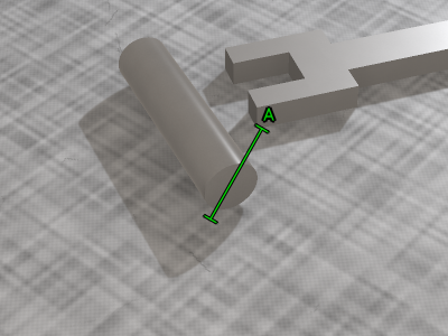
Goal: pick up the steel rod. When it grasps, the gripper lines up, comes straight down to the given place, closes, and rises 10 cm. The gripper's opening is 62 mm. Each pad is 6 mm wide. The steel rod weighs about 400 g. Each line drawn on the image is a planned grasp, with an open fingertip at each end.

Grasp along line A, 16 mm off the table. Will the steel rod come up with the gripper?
No
